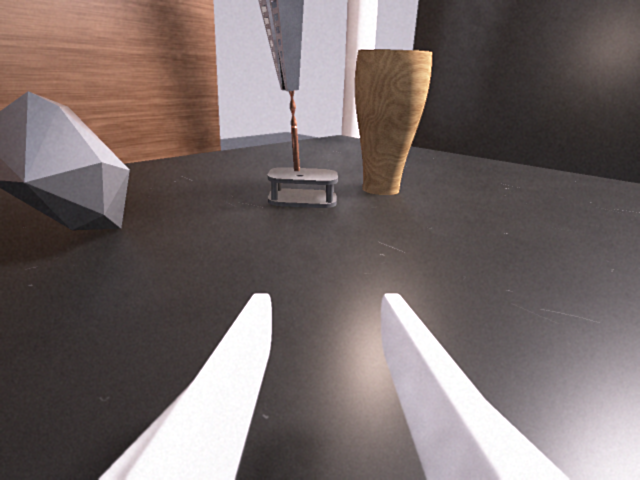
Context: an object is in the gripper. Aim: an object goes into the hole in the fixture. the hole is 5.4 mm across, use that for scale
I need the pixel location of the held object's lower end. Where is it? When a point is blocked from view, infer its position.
(296, 170)
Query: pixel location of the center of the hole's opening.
(299, 175)
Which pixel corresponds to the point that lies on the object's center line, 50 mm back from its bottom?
(291, 94)
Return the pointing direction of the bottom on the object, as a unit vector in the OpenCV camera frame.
[0.04, 0.91, 0.42]
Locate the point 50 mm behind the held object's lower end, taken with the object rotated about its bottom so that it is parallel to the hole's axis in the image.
(298, 94)
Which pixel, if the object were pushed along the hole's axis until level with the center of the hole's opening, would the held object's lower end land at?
(296, 178)
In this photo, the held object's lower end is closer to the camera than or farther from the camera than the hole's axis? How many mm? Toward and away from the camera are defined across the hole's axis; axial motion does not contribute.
Unclear from this view: somewhere between 15.0 mm closer and 2.0 mm closer. A closer look or another angle would help.
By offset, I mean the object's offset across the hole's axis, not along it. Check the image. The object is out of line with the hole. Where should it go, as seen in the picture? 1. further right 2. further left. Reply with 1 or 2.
1
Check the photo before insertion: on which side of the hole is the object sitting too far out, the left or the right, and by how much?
The left, 1.9 mm
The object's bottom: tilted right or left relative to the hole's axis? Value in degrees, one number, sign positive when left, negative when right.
-5
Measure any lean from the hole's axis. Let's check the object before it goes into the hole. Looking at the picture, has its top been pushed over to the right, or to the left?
Left
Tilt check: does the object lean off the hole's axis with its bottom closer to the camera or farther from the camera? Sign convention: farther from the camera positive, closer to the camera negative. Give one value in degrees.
2
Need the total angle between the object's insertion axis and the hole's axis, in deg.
5°
